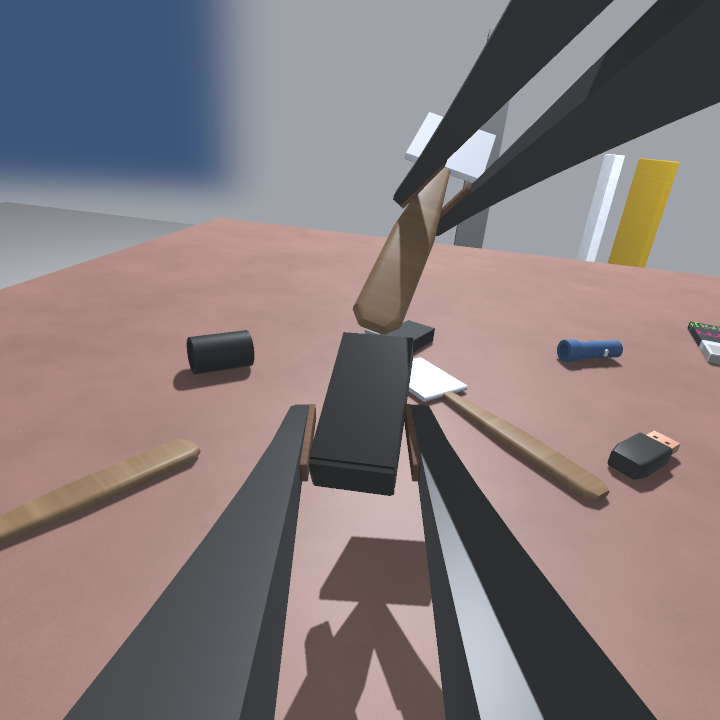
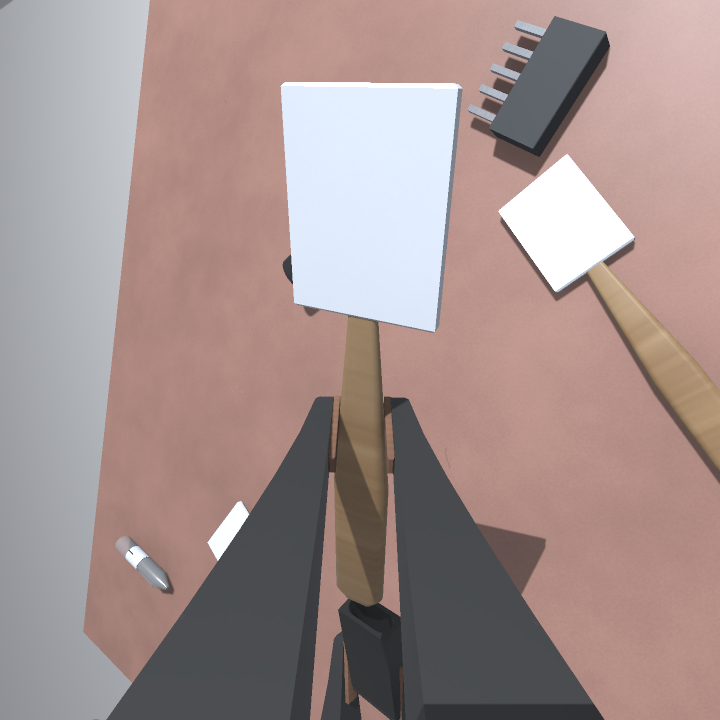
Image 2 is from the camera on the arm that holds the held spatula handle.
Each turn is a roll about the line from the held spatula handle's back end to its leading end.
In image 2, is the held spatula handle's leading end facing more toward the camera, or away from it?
Away
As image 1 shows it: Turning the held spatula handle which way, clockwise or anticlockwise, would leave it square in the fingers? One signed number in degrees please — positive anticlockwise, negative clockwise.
-25
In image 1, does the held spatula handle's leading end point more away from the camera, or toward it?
Toward
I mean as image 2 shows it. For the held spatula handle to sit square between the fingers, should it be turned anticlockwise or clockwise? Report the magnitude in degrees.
25° anticlockwise
